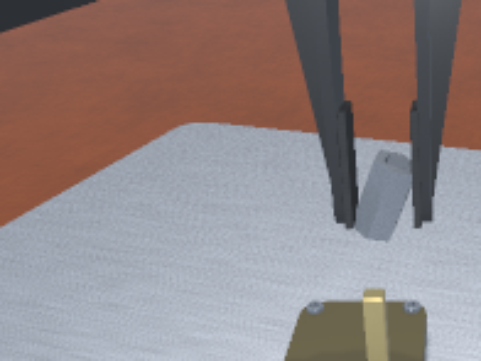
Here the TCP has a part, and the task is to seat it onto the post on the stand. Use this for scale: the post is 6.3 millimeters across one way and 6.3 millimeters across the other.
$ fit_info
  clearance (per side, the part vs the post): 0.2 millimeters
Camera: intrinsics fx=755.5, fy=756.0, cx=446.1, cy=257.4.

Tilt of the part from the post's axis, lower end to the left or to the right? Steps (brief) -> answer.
Lower end at (372, 229)
20 mm back along its center line: (393, 173)
If it were straight, that would be at (367, 168)
The difference has a component of 25.1 px to the right
At about 3.43 px/mm, that's 25.1 / 3.43 = 7.3 mm
Its top leans asin(7.3 / 20) = 21° that way, so its lower end points to the left
Answer: left

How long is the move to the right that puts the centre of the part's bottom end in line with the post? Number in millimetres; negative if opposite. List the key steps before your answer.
Lower end at (372, 229), post at (373, 293)
Gap along the axis ≈ 15.6 mm
Pushed straight on, it lands at (375, 272)
Its miss has a component of 3.6 px to the right
Scale that way ≈ 3.25 px/mm
Offset = 3.6 / 3.25 = 1.1 mm
Answer: -1.1

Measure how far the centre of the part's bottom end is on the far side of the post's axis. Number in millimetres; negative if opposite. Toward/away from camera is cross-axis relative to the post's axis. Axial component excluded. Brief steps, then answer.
Lower end at (372, 229), post at (373, 293)
Gap along the axis ≈ 15.6 mm
Pushed straight on, it lands at (375, 272)
Its miss has a component of 20.1 px further from the camera
Scale that way ≈ 1.7 px/mm
Offset = 20.1 / 1.7 = 11.8 mm
Answer: +11.8
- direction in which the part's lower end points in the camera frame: [-0.35, 0.80, 0.49]
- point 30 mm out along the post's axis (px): (366, 203)
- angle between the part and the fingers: 23 degrees
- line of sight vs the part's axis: 61 degrees
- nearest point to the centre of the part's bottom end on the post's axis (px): (370, 248)
